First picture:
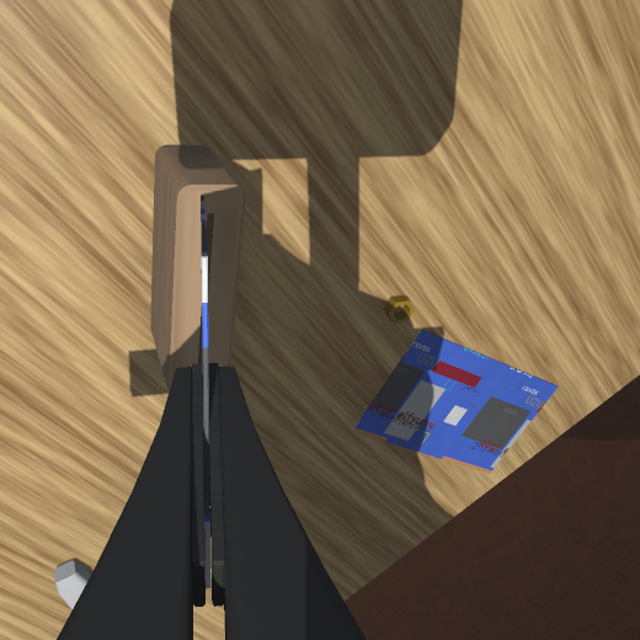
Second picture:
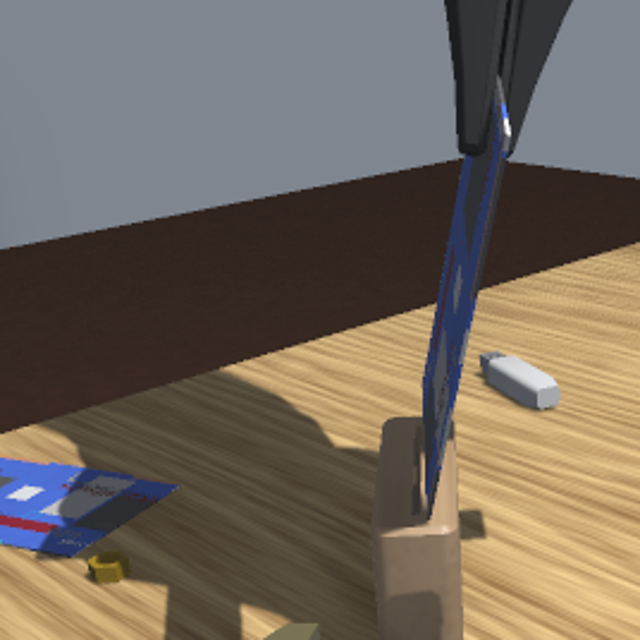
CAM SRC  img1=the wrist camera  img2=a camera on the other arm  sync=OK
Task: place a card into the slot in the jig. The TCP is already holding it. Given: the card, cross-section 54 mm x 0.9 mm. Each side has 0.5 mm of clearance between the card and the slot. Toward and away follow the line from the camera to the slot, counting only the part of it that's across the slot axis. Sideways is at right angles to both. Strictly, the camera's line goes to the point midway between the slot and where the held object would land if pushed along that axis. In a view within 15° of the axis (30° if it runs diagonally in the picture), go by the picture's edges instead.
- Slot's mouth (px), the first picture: (204, 302)
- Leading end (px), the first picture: (203, 293)
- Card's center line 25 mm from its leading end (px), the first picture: (203, 318)
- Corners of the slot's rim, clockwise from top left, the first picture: (207, 215), (214, 214), (202, 378), (196, 379)
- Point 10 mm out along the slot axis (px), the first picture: (212, 319)
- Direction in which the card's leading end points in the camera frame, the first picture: [-0.04, -0.23, 0.97]
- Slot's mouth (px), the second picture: (417, 466)
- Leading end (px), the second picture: (425, 447)
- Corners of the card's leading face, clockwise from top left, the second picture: (421, 387), (425, 387), (430, 517), (426, 516)
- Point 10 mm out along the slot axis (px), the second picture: (415, 427)
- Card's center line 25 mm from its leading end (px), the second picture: (443, 356)
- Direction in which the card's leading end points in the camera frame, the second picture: [-0.20, 0.74, 0.65]
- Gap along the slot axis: 0.7 cm
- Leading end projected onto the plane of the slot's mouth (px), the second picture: (427, 477)
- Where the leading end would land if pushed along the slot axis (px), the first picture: (197, 281)
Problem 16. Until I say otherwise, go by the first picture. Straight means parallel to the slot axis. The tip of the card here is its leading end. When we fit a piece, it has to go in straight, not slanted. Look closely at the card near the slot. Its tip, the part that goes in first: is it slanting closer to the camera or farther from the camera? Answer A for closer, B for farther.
B
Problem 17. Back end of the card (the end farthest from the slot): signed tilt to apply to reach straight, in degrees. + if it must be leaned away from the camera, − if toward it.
17°
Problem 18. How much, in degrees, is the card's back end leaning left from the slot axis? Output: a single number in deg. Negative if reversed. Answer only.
+6
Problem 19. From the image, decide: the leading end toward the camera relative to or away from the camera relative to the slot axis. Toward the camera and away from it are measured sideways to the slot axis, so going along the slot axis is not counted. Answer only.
Toward
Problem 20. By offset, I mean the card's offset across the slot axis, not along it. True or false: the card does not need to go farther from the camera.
False
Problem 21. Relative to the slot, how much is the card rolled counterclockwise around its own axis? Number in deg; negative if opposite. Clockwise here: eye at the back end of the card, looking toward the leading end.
+2
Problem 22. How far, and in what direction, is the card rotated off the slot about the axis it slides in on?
2 degrees counterclockwise
